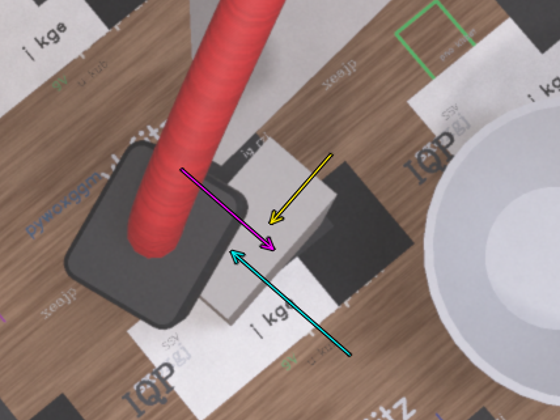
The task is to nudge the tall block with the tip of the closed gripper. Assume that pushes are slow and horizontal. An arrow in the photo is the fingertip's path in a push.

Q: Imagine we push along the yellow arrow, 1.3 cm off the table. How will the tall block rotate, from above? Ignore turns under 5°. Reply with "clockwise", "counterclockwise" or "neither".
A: neither
